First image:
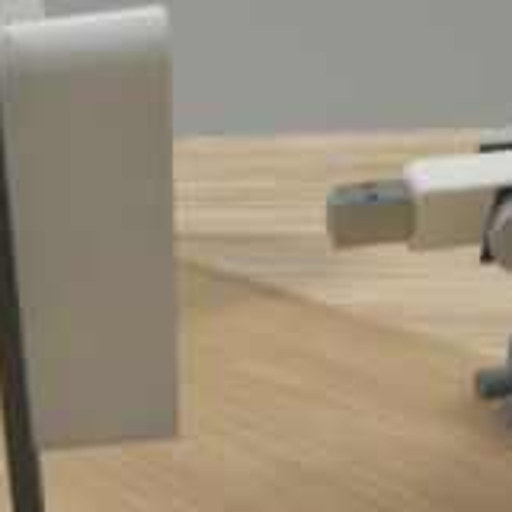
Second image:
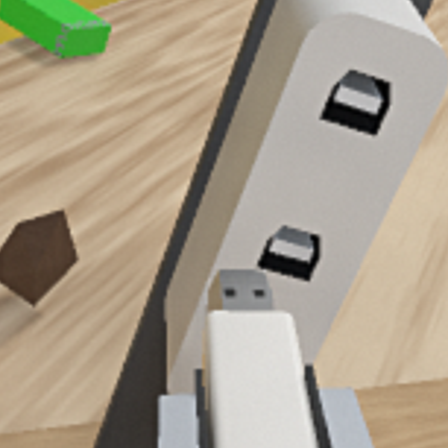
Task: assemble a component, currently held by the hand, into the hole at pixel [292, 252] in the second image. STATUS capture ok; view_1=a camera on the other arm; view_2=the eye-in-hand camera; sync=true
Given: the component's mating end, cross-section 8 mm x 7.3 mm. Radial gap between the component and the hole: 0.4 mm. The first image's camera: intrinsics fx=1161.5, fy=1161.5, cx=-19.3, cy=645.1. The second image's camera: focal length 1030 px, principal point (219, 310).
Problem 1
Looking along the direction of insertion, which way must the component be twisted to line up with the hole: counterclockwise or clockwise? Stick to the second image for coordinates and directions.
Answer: clockwise
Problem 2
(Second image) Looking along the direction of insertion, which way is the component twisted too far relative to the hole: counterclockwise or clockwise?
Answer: counterclockwise
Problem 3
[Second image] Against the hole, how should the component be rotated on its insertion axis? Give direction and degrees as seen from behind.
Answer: Clockwise 16.0°
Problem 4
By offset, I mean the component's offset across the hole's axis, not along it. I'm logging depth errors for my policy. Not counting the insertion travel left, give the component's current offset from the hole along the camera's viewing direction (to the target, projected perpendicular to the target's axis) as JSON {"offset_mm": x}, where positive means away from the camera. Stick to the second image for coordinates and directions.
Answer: {"offset_mm": -10.5}
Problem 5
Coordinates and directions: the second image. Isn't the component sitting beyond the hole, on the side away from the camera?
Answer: No
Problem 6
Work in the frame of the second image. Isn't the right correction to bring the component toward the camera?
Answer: No
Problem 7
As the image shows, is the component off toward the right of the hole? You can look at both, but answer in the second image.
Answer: No
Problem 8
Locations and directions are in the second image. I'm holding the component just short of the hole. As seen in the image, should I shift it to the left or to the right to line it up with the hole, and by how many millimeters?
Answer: To the right, 8.1 mm
